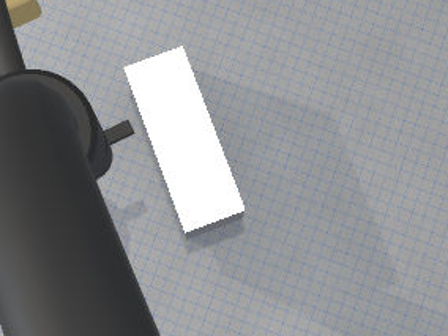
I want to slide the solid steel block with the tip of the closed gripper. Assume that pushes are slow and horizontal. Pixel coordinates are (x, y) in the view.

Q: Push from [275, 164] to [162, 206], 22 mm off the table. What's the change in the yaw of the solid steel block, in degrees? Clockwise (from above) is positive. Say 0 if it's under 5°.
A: 48
